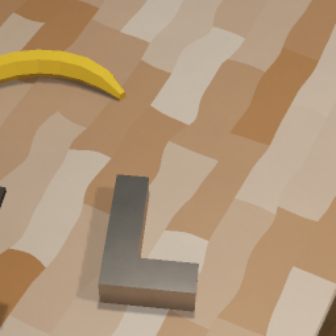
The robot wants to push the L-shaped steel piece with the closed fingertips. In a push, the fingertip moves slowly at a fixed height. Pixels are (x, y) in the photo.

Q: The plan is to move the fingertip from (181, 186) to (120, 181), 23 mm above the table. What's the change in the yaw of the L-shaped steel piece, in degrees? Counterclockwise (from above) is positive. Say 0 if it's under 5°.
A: 22
